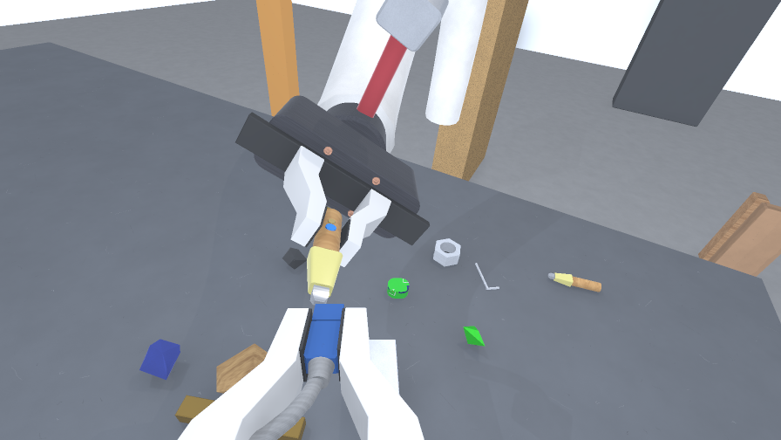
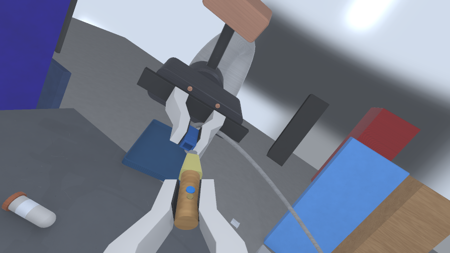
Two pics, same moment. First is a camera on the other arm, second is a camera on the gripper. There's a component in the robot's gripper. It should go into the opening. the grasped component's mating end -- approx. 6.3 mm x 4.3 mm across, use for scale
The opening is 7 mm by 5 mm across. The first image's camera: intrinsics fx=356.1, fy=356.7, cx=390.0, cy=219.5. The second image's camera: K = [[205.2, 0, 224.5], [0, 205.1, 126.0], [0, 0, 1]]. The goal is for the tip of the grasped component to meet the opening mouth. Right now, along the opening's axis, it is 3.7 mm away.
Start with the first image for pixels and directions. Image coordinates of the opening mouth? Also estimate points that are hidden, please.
(330,311)
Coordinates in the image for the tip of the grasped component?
(318,303)
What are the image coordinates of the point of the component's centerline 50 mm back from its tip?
(328,230)
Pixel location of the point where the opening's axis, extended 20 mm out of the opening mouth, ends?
(336,278)
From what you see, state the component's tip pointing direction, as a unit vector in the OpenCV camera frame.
[0.07, 0.53, -0.84]
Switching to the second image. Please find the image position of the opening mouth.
(187,146)
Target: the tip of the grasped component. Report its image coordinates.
(192,151)
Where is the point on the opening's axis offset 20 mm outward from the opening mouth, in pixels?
(183,163)
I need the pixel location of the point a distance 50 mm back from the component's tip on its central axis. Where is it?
(187,204)
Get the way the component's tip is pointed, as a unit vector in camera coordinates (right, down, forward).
[-0.08, -0.49, 0.87]
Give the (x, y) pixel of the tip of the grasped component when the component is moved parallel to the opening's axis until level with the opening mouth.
(193,148)
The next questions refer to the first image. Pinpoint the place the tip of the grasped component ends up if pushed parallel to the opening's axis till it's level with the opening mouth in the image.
(317,310)
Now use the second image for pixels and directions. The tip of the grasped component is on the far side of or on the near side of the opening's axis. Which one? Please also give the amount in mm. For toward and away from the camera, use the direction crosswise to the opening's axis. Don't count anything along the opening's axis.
Far side, 0.9 mm
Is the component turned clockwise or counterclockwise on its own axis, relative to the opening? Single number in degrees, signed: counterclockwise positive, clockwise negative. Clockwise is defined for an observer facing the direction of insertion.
19
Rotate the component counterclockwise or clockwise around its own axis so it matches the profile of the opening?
Clockwise
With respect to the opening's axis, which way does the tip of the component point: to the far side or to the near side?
Far side
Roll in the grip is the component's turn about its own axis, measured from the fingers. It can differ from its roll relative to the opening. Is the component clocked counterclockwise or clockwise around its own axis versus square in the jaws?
Clockwise
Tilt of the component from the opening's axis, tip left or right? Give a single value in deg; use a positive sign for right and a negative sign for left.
-4
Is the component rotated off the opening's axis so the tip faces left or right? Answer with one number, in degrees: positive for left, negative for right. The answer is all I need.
4
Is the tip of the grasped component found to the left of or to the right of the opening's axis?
Right
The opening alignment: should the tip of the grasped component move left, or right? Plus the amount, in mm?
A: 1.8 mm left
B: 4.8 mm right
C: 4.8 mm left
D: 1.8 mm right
C
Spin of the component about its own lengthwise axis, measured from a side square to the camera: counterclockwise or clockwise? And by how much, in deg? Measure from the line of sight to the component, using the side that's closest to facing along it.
Unclear from this view: somewhere between 17° clockwise and 20° counterclockwise. I'd look again from closer, or from another side.
